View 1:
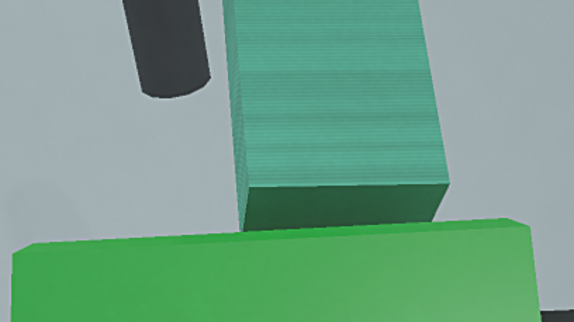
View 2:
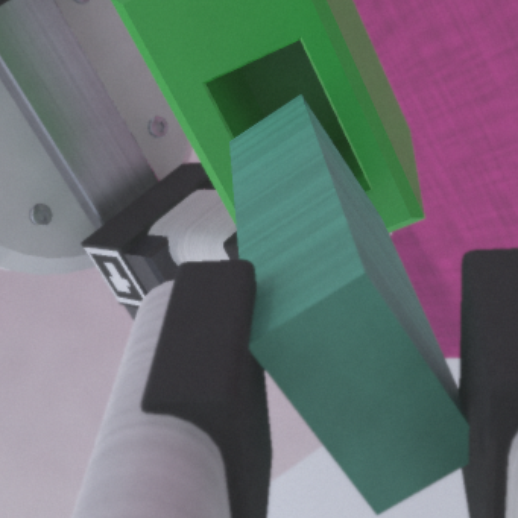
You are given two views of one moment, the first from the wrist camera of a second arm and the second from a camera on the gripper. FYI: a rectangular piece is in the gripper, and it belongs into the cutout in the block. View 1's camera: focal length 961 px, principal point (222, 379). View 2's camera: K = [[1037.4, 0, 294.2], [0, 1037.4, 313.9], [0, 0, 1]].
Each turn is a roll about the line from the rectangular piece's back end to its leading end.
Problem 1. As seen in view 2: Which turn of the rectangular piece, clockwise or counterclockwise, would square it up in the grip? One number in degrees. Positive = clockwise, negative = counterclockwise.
29.3
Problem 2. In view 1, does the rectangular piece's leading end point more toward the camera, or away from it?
toward
